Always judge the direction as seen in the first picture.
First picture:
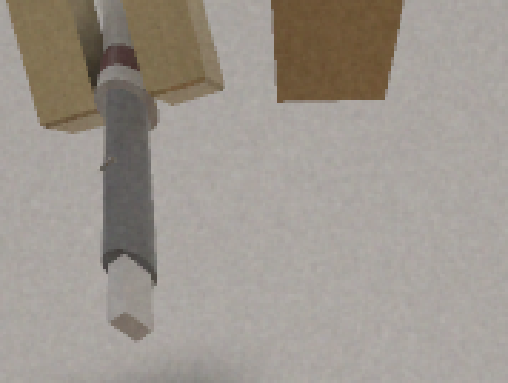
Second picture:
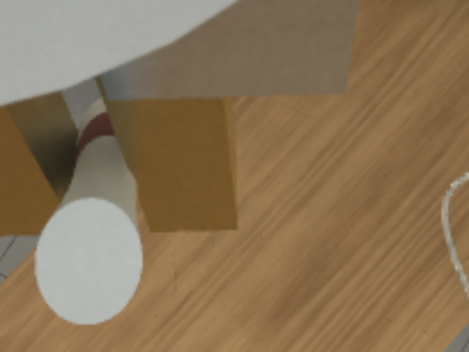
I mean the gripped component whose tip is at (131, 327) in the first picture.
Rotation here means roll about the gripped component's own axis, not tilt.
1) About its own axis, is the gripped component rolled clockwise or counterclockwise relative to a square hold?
Counterclockwise
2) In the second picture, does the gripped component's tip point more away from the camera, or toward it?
Away
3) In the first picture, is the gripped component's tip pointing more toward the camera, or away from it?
Toward
